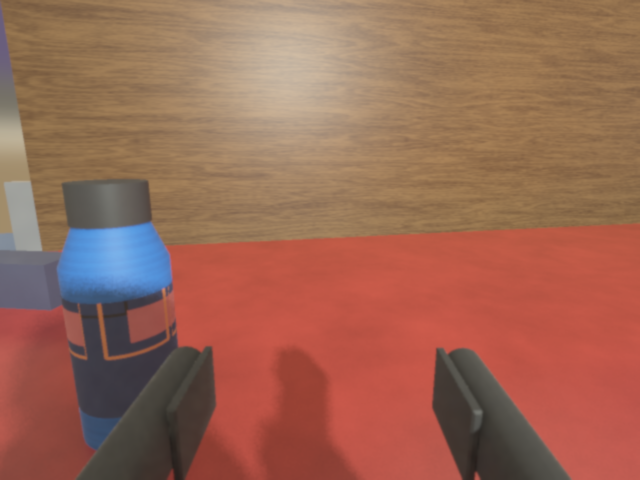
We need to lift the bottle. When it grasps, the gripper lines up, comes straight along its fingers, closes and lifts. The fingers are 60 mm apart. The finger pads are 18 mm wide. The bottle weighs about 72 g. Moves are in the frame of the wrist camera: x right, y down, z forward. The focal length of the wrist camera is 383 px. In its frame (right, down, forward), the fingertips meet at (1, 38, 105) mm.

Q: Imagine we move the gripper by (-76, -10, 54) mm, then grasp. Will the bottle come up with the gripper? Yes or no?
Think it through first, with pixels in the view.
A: Open fingertips: (67, 305) and (211, 306)
Their height above the table: 48 mm
Way in: clear.
The fingers overlap it by 26 mm from their tips.
Width at the pads: 38 mm
Once gripped, the pads press on it head-on.
Weight: about 72 g
Center of mass: (124, 320)
The pads can hold that.
Answer: Yes

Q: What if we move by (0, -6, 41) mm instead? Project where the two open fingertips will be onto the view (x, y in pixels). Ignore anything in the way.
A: (244, 323) and (401, 324)

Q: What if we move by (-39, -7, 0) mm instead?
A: (75, 349) and (292, 350)

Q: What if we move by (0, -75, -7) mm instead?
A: (207, 93) and (441, 92)

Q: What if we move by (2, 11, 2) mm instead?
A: (223, 412) and (437, 413)

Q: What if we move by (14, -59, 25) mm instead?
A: (275, 177) and (452, 177)

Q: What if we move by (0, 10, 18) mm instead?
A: (230, 388) and (416, 389)

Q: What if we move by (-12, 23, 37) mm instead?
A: (209, 402) and (371, 403)
